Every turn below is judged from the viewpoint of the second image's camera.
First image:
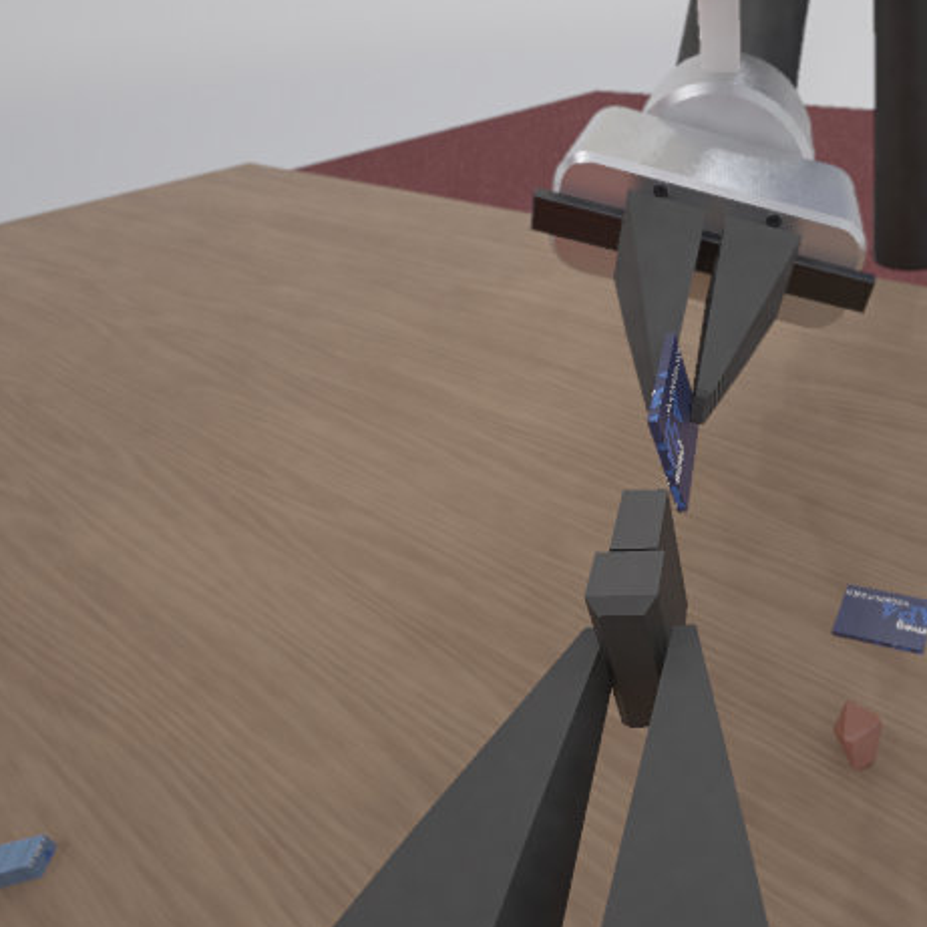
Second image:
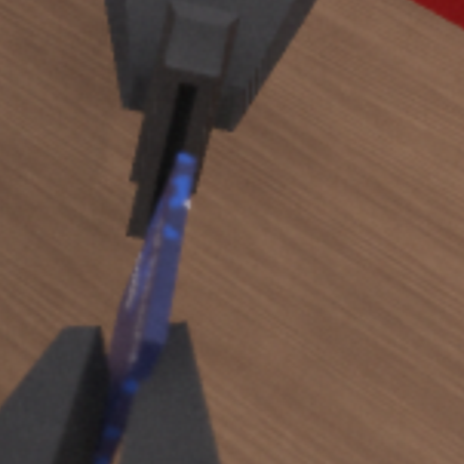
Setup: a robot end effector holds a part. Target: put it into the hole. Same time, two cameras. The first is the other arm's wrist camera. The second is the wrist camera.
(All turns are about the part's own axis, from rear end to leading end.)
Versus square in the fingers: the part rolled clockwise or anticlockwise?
clockwise
